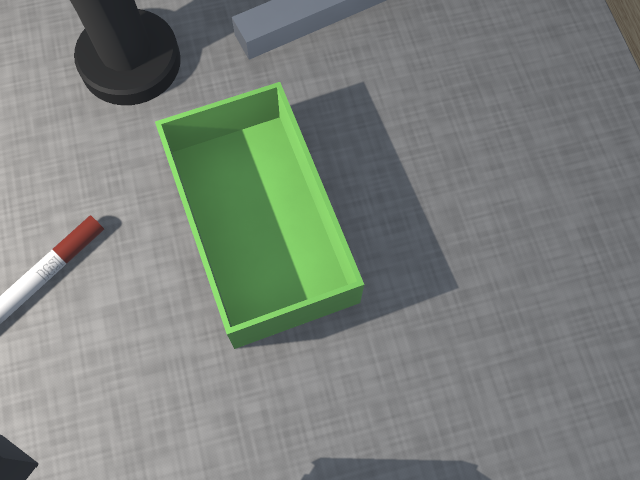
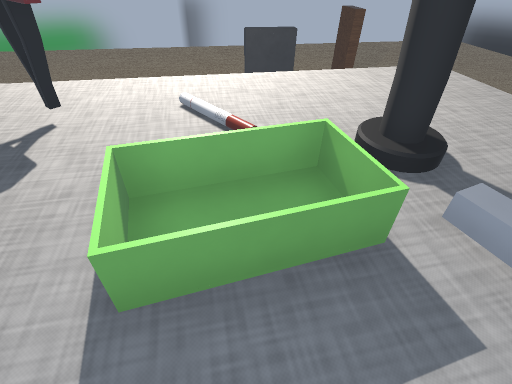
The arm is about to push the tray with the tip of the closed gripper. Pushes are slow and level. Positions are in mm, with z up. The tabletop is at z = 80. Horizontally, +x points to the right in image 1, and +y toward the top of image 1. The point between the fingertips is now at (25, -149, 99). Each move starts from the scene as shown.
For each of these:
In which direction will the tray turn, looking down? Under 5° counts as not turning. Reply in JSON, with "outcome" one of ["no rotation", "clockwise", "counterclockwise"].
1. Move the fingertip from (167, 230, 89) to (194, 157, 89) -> {"outcome": "clockwise"}
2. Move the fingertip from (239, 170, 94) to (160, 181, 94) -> {"outcome": "counterclockwise"}
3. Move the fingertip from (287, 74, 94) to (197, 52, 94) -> {"outcome": "clockwise"}
